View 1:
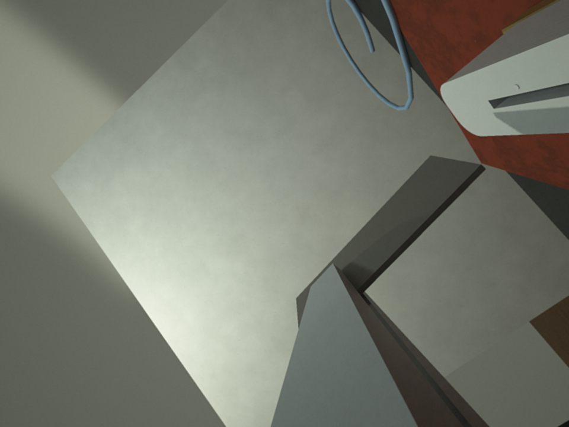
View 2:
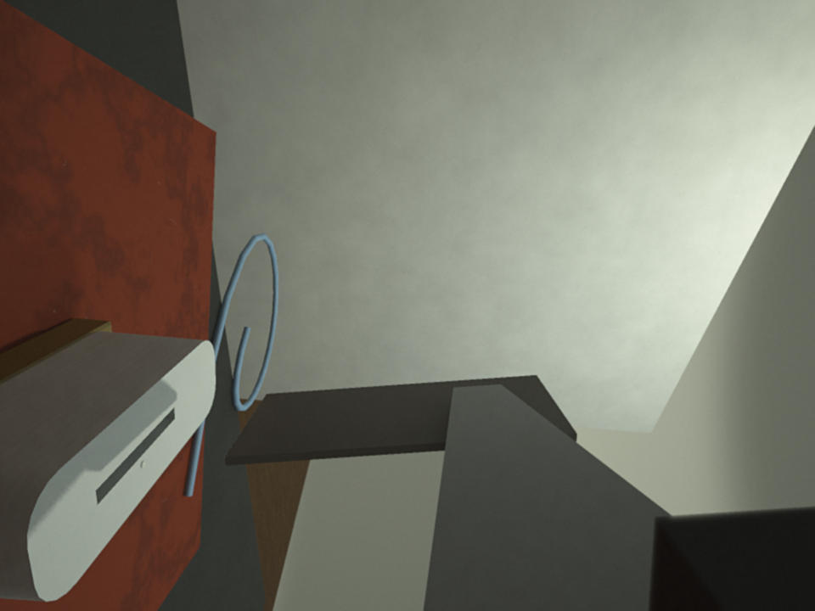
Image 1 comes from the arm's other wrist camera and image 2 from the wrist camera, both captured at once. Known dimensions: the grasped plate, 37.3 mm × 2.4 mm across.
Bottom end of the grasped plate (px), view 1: (454, 161)
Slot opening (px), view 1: (524, 98)
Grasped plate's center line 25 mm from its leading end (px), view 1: (407, 210)
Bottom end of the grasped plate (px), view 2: (248, 425)
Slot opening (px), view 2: (141, 449)
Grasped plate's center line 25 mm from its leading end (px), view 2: (333, 419)
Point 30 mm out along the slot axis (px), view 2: (249, 458)
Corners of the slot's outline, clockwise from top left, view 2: (174, 407), (175, 418), (97, 505), (95, 490)
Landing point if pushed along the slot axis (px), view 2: (155, 417)
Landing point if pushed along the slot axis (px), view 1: (517, 112)

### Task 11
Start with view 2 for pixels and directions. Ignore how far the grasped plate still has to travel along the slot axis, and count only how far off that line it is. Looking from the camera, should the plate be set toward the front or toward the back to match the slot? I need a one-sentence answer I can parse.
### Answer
It should be set toward the front.

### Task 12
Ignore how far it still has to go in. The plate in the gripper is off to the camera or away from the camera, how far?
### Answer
Away from the camera, 3.8 mm.

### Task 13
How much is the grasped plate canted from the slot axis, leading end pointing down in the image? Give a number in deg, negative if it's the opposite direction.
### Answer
+8

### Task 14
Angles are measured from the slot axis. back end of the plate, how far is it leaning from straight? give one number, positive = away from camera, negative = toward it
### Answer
-5°

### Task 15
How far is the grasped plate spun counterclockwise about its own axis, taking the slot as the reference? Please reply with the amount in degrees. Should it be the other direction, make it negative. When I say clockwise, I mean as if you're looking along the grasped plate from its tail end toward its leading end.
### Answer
-3

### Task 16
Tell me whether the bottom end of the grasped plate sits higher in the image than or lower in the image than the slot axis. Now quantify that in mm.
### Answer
9.0 mm higher

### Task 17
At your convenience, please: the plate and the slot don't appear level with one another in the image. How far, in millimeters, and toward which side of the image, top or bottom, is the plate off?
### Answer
Toward the top, 9.0 mm
